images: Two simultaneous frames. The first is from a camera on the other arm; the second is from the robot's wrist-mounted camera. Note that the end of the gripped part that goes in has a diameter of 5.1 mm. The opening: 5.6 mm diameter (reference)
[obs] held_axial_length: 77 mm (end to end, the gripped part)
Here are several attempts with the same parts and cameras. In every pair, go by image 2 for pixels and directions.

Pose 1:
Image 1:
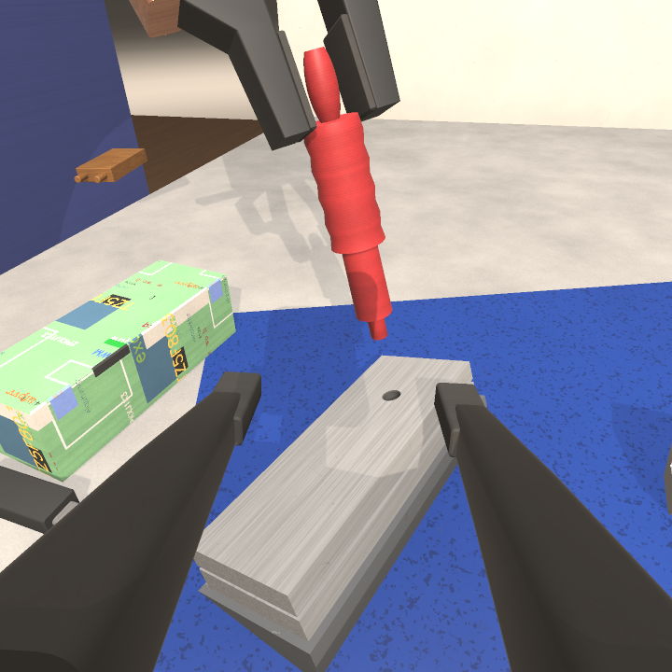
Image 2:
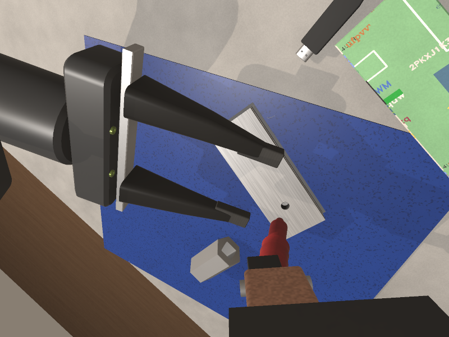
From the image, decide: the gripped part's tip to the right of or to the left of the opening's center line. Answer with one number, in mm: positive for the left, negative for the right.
4.3

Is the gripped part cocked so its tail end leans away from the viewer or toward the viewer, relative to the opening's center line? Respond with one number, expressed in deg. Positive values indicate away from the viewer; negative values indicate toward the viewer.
0
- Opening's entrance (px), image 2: [285, 205]

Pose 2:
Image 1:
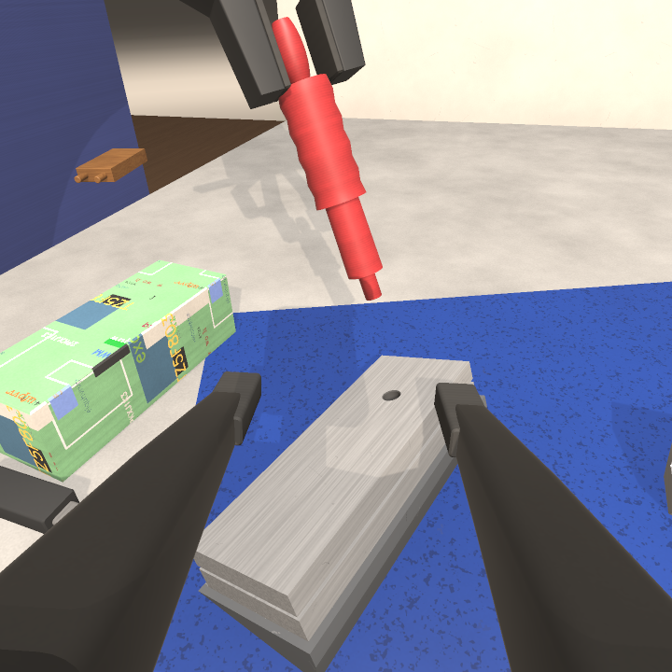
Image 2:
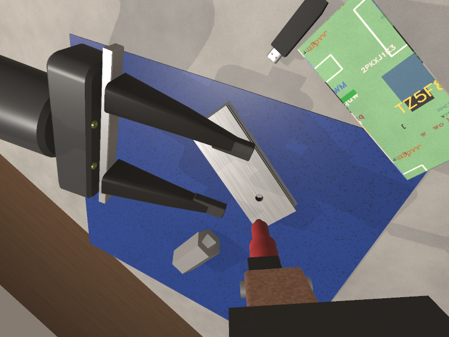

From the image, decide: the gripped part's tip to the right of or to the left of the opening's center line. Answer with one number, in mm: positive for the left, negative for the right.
-0.6

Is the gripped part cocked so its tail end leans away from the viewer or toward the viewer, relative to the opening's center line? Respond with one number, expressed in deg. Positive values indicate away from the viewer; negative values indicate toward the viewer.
-2
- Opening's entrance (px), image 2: [259, 197]

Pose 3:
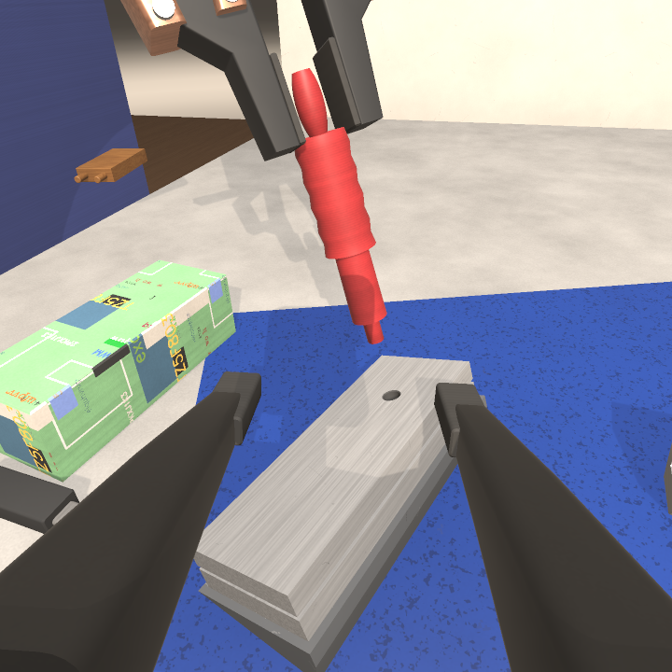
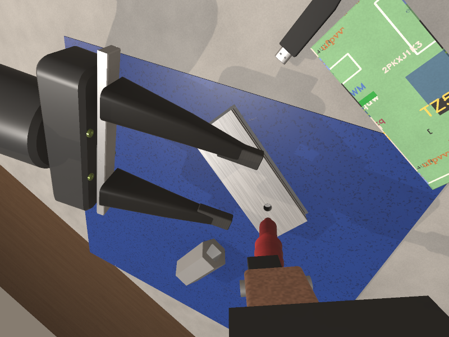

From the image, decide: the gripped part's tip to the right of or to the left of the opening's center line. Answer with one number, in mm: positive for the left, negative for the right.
0.0

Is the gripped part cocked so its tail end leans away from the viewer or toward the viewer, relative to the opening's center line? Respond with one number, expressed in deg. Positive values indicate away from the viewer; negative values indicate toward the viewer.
0
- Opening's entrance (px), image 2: [267, 207]

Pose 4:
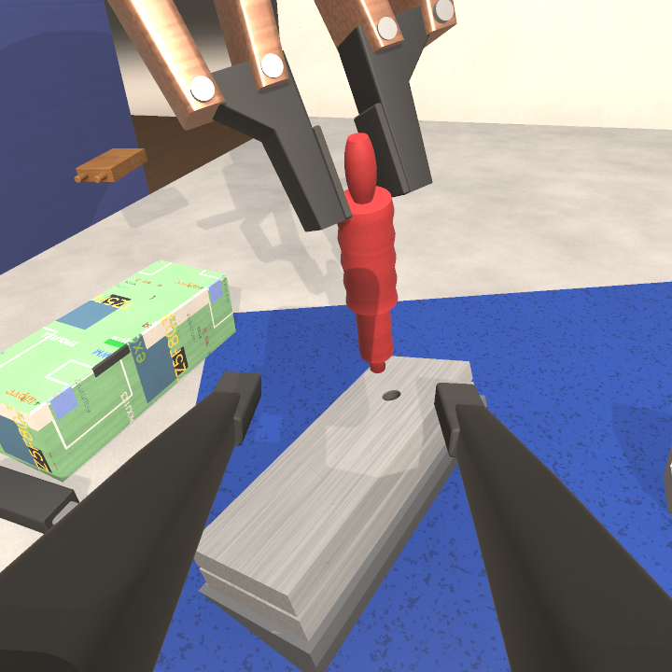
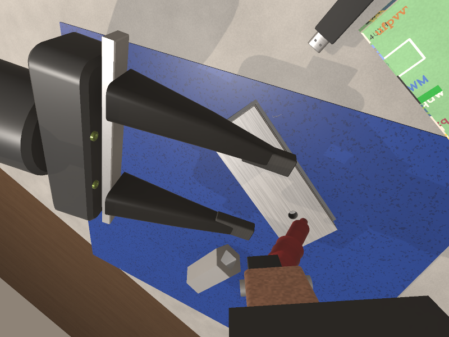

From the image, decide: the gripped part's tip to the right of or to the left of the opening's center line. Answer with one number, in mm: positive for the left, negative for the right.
-5.5
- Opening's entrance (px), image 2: [293, 215]

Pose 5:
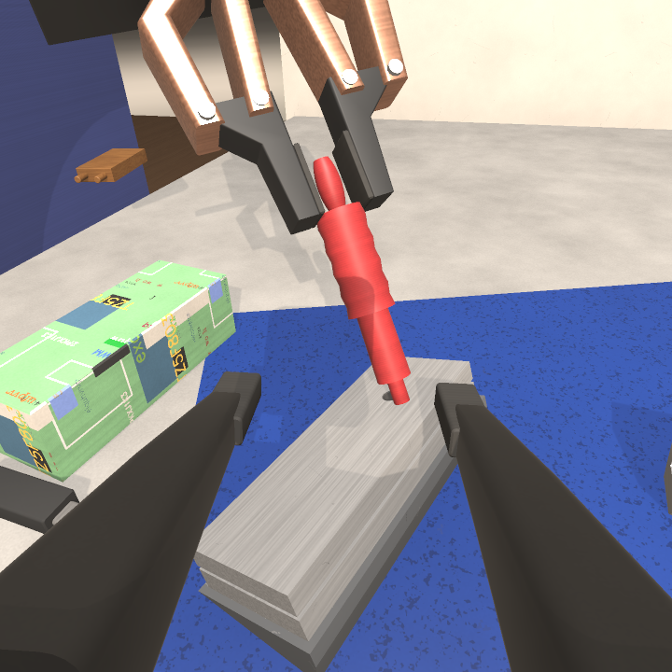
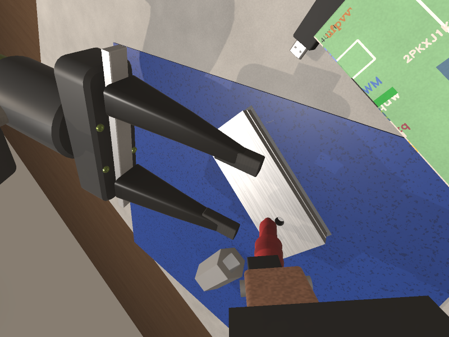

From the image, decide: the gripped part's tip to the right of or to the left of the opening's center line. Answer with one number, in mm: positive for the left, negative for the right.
7.4

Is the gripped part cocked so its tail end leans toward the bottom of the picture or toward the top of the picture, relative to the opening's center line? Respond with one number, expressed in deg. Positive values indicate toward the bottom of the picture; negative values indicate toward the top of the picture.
2
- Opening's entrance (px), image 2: [279, 221]

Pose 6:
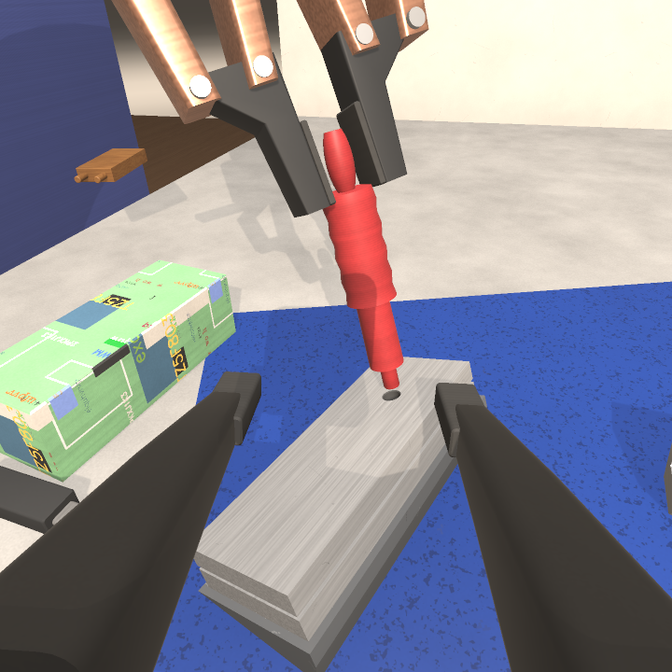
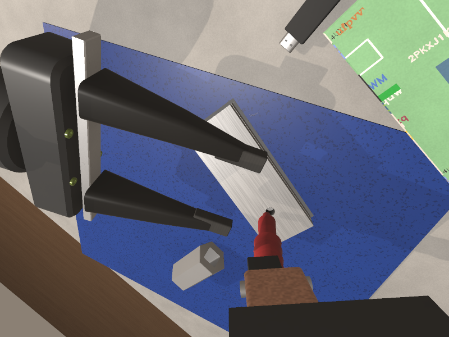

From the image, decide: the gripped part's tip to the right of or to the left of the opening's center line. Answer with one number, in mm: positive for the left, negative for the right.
2.5

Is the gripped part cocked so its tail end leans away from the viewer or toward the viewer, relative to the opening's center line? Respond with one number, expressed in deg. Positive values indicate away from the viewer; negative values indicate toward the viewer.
2
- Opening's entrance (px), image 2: [270, 211]
